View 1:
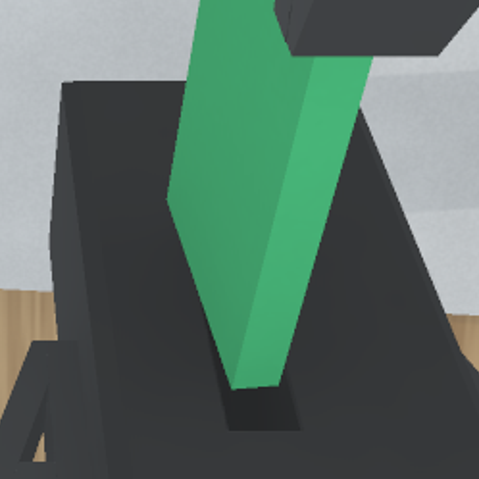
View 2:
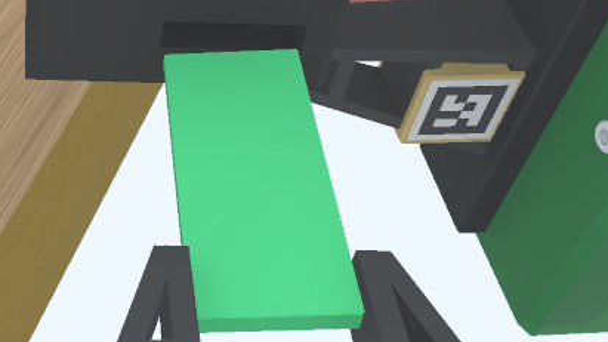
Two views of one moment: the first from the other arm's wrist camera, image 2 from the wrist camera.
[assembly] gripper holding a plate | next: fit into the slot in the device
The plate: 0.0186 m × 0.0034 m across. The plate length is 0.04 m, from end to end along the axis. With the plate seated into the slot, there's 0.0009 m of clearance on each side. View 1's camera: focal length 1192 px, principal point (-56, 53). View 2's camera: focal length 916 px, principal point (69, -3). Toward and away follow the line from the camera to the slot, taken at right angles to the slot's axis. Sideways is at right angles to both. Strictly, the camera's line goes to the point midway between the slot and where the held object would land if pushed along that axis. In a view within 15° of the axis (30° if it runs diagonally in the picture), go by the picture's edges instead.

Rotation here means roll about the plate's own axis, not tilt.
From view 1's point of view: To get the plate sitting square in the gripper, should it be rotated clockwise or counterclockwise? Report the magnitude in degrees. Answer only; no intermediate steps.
Clockwise, 5.8 deg

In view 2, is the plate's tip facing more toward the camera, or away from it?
Away

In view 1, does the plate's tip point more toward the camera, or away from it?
Away

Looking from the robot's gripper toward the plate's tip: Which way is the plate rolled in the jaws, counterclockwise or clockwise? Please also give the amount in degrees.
Counterclockwise, 5.8 deg
